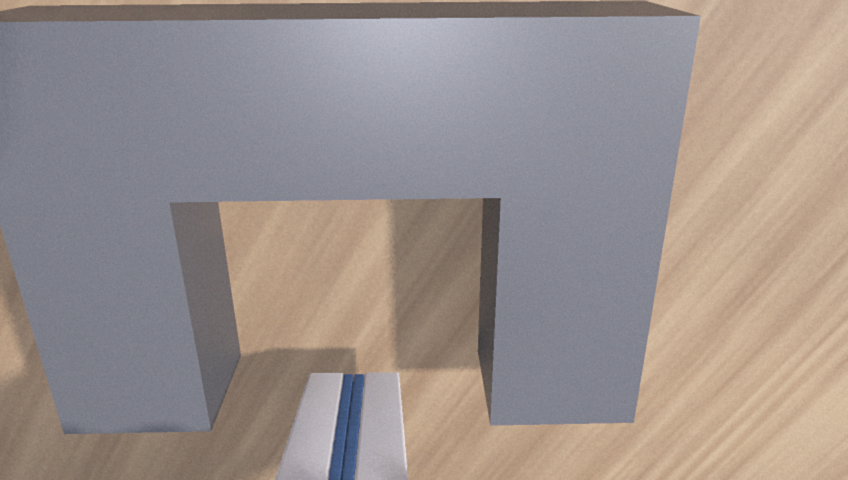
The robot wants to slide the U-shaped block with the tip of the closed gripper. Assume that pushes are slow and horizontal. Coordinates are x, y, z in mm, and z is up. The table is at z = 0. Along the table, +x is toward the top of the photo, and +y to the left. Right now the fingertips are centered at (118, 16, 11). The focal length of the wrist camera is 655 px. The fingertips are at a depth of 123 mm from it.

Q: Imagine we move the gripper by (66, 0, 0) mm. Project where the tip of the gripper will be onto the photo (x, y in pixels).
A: (334, 49)

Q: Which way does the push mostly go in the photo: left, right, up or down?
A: up

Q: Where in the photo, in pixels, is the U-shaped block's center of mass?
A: (343, 192)

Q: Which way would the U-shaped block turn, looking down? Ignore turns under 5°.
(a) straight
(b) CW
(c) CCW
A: a
